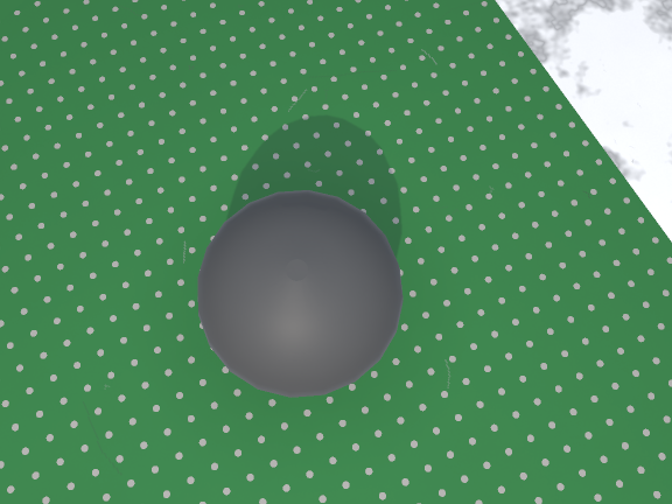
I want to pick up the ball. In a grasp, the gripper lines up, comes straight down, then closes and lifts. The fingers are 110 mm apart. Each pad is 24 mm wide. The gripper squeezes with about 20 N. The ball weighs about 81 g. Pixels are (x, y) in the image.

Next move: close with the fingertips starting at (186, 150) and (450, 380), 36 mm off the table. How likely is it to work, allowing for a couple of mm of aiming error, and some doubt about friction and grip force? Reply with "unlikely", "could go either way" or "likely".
likely
